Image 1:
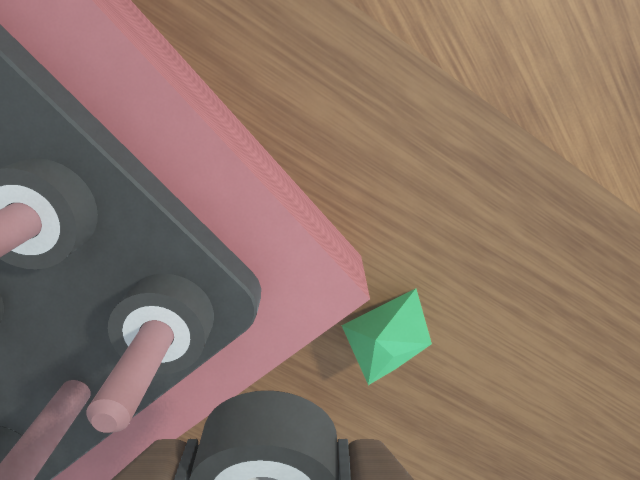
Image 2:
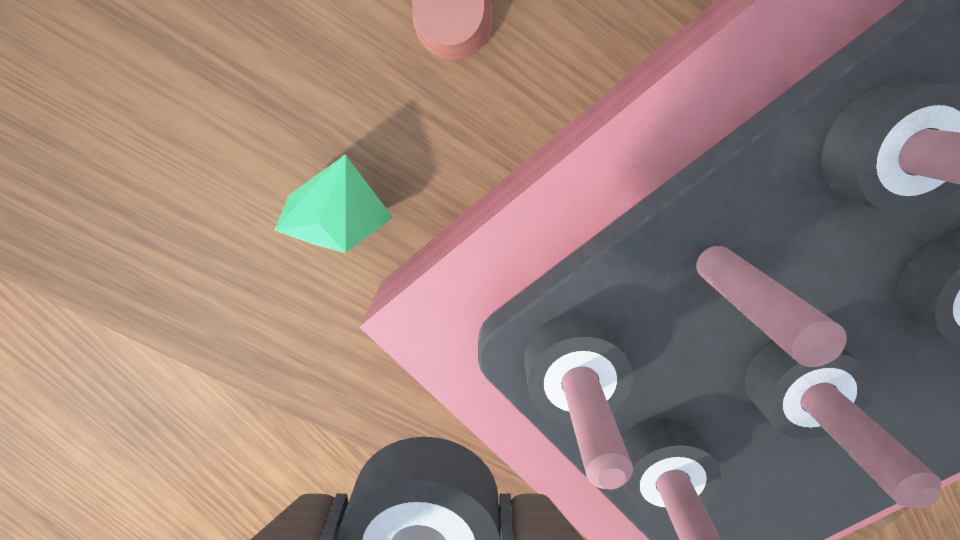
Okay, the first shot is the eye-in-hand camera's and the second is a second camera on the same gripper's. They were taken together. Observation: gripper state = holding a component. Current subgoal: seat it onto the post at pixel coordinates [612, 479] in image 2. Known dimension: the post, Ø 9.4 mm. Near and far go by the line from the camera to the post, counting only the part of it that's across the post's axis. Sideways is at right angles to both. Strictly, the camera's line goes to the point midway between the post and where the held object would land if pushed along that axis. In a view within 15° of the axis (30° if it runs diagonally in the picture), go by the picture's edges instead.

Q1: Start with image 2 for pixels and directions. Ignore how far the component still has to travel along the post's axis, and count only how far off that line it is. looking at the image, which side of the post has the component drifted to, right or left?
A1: left
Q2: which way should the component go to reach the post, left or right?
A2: right
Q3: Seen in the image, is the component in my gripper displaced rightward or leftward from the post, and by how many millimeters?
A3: Leftward, 36.1 mm
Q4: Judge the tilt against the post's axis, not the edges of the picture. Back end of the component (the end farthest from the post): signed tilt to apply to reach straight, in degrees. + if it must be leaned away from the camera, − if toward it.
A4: 6°
